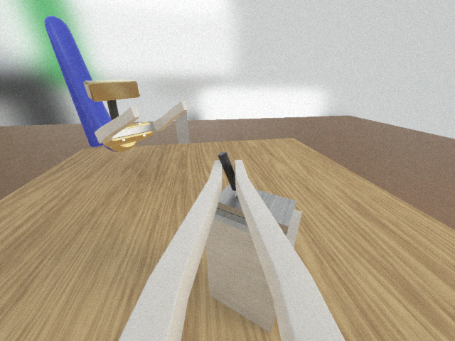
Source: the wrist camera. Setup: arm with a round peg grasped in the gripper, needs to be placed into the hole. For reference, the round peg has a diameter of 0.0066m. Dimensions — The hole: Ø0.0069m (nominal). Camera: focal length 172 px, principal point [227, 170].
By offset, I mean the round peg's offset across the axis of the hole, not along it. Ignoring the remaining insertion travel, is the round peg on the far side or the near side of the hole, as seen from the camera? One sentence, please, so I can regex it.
It is on the far side.
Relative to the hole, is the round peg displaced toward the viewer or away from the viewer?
Away from the viewer
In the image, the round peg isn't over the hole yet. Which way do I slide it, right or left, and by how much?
Right, 3.3 mm
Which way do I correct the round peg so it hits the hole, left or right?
right
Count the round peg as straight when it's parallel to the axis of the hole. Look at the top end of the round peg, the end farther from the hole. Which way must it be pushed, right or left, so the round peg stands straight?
Right
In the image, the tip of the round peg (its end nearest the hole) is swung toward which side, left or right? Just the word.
right
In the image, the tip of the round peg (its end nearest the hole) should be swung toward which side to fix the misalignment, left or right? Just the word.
left
